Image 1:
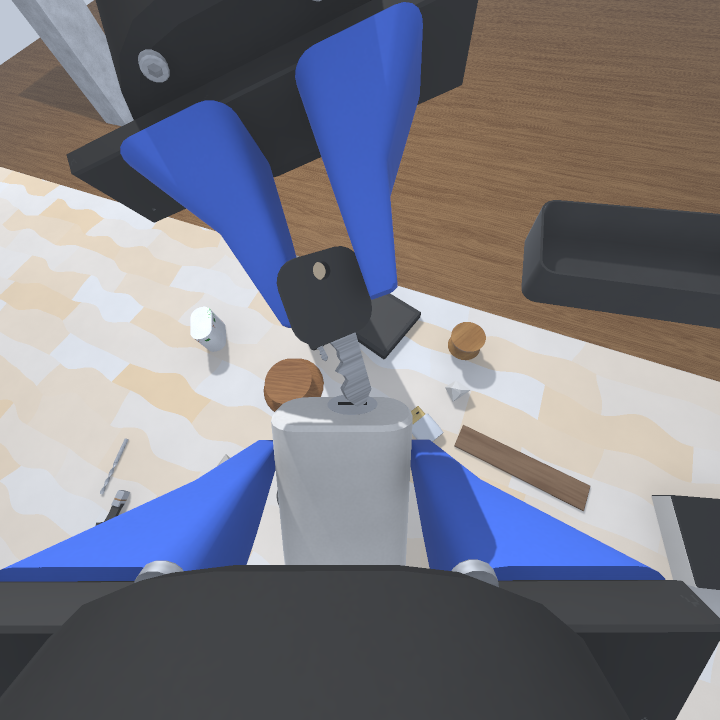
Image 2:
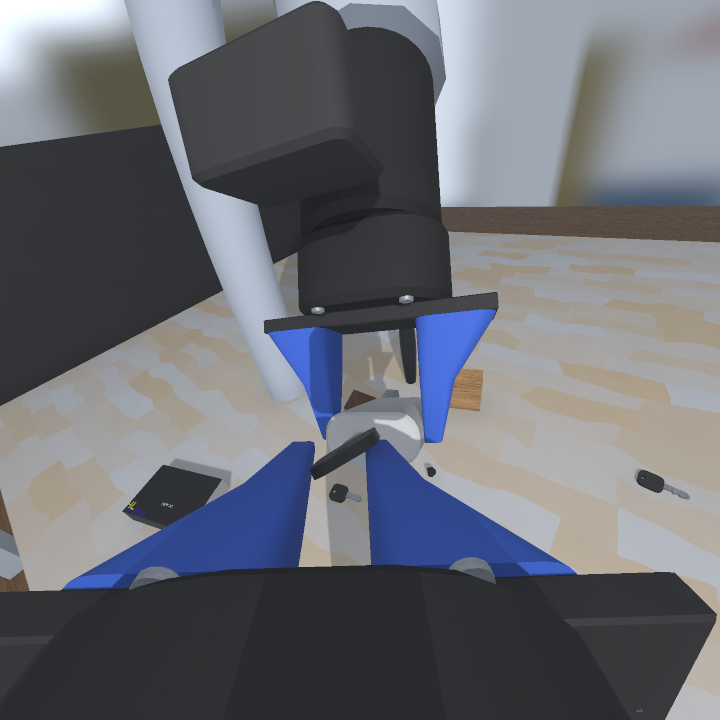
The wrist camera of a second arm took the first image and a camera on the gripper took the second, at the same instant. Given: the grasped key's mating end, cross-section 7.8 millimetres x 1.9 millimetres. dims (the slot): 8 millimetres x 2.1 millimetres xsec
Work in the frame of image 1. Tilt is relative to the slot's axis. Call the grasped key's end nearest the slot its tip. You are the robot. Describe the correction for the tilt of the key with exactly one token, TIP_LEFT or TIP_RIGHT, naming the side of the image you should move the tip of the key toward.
TIP_LEFT
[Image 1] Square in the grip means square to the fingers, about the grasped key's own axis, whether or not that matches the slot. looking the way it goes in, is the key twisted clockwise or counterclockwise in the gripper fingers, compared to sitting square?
counterclockwise
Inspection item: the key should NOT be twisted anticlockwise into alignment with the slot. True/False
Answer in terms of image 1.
True
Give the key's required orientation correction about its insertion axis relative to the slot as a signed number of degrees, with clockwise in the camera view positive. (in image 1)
28.3°
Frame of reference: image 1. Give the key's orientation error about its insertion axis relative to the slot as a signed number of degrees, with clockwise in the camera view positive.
-28.3°
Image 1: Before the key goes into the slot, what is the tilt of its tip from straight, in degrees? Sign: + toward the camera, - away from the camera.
-4.9°
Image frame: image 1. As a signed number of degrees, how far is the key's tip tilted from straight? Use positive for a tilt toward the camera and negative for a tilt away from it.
-4.9°
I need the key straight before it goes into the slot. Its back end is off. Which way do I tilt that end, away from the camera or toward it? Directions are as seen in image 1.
Away from the camera.
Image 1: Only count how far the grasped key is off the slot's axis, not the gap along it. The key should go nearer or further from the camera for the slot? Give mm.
Further, 5 mm.
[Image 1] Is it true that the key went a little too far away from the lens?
No
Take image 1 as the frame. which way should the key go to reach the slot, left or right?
left
